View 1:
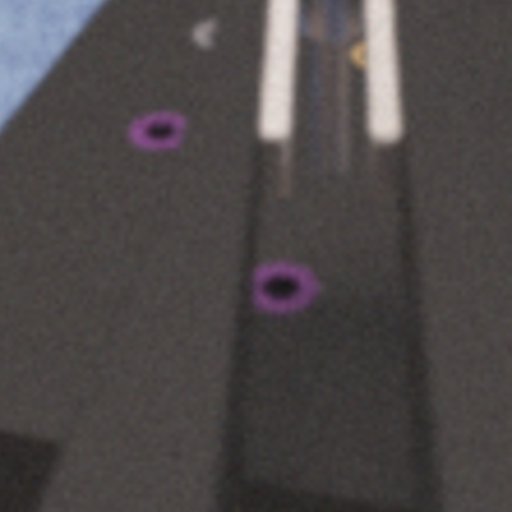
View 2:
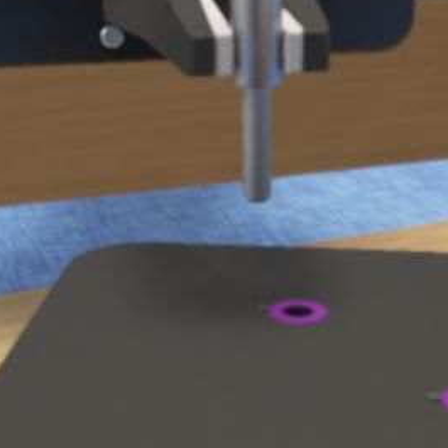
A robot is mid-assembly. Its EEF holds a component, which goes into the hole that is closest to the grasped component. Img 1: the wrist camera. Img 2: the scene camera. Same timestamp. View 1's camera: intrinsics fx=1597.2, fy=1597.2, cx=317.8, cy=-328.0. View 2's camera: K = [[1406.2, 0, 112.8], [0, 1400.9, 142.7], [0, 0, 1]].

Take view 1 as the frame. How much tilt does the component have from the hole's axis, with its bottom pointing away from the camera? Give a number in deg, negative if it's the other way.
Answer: -2
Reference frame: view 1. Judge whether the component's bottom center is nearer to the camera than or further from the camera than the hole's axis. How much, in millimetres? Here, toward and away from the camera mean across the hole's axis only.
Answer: 2 mm nearer
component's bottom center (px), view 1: [329, 172]
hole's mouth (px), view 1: [280, 287]
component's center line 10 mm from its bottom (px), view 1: [329, 91]
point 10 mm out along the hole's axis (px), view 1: [280, 212]
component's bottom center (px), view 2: [257, 199]
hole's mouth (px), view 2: [297, 311]
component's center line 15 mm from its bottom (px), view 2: [256, 101]
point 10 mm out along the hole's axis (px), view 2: [297, 247]
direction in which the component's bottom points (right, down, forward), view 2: [0.04, 0.96, 0.29]
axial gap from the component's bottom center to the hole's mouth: 17 mm
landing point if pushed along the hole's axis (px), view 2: [258, 307]
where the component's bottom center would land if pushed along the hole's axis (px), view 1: [328, 301]
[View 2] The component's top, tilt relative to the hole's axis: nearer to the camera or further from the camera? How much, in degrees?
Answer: 2 deg nearer
